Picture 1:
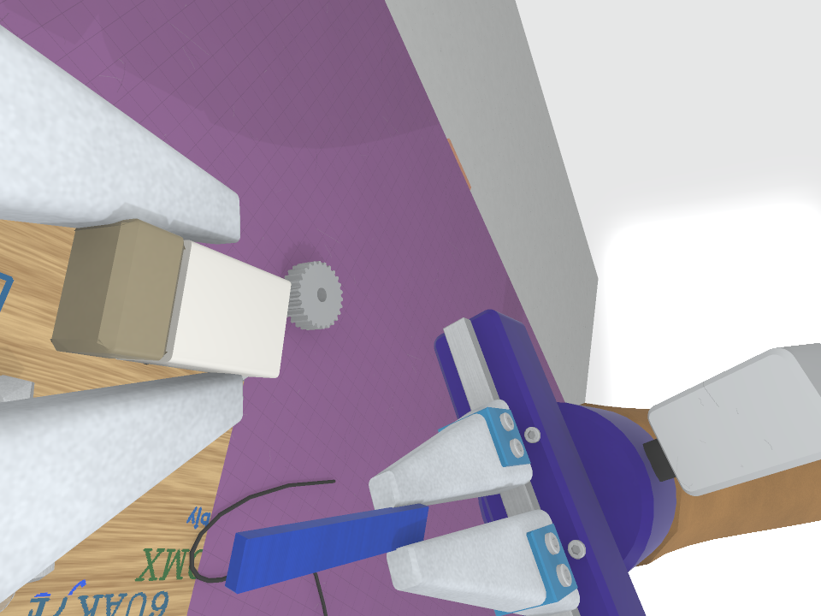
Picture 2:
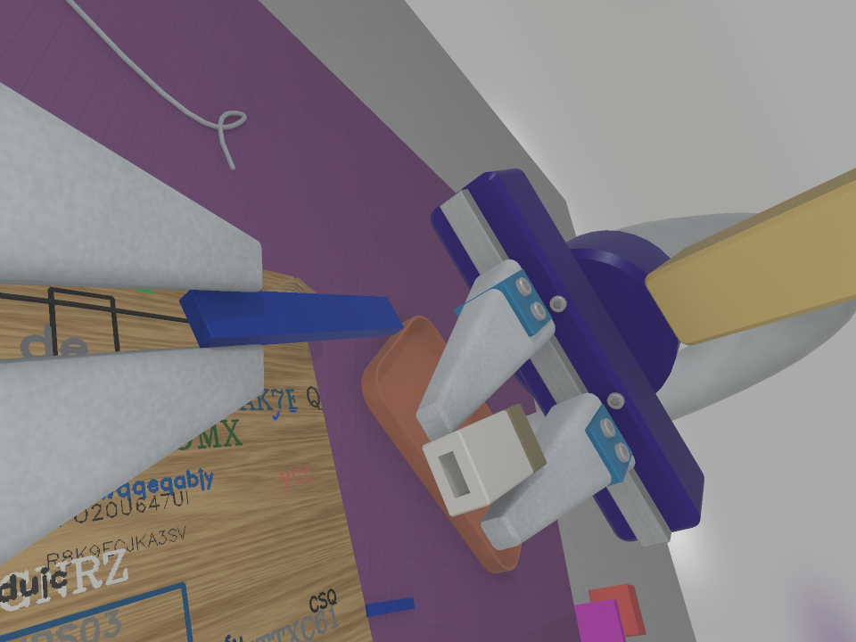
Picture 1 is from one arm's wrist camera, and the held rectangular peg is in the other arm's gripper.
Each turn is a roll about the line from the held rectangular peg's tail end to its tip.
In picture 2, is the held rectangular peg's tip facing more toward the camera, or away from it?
away
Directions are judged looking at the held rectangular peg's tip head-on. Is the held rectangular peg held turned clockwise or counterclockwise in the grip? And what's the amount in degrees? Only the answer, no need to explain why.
32 deg clockwise
